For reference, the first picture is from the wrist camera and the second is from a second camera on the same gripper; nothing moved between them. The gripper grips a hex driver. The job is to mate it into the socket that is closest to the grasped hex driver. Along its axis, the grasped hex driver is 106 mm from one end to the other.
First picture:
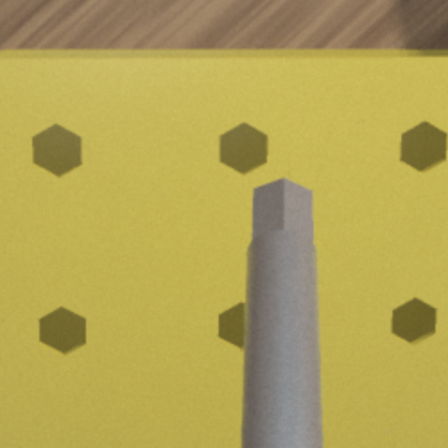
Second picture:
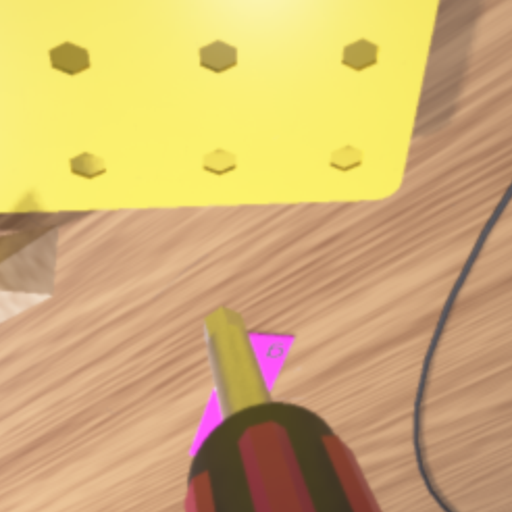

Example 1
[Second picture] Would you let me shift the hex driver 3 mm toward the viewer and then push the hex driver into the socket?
No. Tilt the hex driver's back end 7° to the left and 31° away from the viewer, pivoting on its tip. Then make that move, and push it straight in.

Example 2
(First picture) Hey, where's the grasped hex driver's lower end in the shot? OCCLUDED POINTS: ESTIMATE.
(281, 198)

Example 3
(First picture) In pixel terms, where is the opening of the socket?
(243, 149)

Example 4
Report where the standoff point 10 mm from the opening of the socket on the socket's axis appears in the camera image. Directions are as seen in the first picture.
(250, 161)

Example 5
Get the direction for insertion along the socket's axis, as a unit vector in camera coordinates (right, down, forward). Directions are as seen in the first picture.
[-0.10, -0.24, 0.96]

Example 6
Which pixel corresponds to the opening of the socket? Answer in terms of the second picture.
(219, 162)

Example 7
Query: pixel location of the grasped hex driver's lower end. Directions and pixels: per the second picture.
(222, 325)

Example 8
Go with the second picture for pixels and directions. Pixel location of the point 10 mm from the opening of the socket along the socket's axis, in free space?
(220, 190)

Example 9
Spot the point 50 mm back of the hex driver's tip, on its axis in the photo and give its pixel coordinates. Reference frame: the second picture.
(264, 467)

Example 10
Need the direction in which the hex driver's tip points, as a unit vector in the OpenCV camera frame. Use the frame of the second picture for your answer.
[-0.22, -0.14, 0.96]

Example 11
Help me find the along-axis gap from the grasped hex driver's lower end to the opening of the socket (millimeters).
46 mm

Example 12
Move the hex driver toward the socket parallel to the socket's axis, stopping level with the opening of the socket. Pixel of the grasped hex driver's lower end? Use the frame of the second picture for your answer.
(219, 170)

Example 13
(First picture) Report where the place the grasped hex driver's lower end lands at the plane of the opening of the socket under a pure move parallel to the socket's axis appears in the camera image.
(244, 132)
